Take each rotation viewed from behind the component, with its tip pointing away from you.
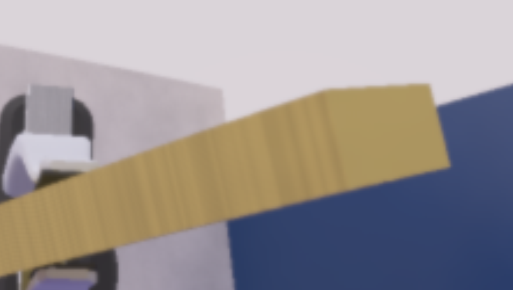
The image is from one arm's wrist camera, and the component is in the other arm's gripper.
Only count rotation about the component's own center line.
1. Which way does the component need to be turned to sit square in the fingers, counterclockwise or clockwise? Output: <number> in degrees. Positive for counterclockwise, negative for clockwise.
16
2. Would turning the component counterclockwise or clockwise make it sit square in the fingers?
Counterclockwise
